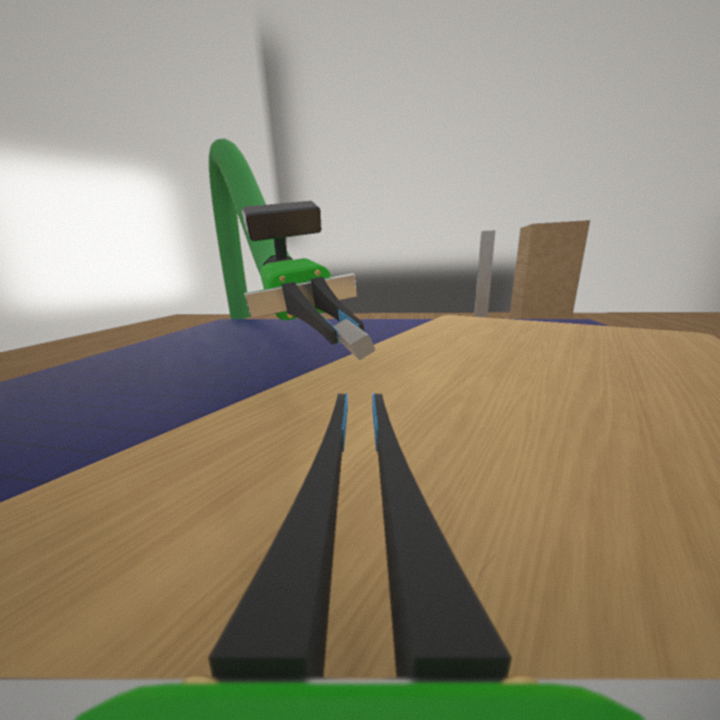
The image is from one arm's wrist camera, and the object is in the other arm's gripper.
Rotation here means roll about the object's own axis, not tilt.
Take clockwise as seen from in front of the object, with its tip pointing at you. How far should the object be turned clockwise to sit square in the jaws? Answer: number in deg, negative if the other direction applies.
18
